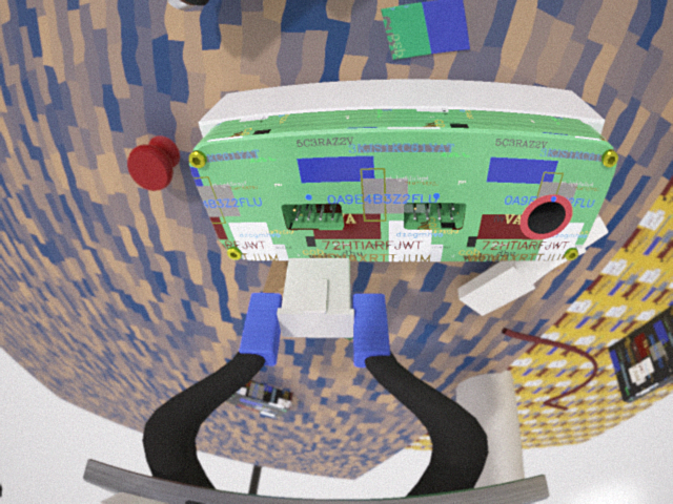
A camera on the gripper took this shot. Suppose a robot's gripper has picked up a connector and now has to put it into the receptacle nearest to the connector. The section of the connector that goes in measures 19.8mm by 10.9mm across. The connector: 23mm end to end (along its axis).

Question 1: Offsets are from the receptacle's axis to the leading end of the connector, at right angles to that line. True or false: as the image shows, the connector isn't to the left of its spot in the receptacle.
True
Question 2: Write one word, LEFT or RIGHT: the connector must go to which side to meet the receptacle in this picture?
LEFT
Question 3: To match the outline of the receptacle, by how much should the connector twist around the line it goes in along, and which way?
Anticlockwise, 5°.
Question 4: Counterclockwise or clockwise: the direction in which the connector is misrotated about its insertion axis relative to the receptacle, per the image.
clockwise
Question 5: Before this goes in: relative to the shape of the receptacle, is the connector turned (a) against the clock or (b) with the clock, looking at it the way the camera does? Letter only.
b
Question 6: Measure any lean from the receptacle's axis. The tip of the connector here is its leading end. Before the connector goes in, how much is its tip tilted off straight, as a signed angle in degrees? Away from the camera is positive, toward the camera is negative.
+4°
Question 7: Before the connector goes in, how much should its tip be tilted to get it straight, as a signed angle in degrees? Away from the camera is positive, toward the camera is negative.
-4°
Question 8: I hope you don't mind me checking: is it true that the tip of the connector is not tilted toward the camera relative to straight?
Yes
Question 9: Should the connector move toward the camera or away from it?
toward
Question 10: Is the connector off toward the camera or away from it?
away
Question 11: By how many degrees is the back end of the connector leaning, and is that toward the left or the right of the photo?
5°, toward the right.
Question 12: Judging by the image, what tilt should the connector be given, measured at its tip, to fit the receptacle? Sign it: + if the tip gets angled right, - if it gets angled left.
5°
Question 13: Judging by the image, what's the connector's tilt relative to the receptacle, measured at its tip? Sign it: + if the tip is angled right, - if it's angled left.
-5°
